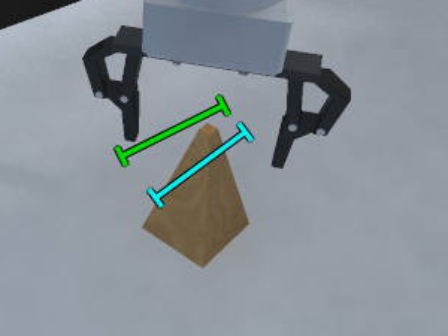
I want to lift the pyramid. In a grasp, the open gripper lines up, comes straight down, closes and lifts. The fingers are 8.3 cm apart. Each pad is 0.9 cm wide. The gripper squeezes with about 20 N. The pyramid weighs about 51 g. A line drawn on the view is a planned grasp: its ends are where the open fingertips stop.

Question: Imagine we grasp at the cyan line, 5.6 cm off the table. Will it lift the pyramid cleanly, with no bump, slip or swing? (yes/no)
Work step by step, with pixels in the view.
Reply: Open fingertips: [155, 198] and [245, 132]
Way in: clear.
The fingers overlap it by 2.6 cm from their tips.
Width at the pads: 2.1 cm
Once gripped, the pads press on it about 15° from head-on.
Weight: about 51 g
Center of mass: [198, 200], 0.1 cm horizontally from the middle of where it's gripped
The pads can hold that.
Answer: yes
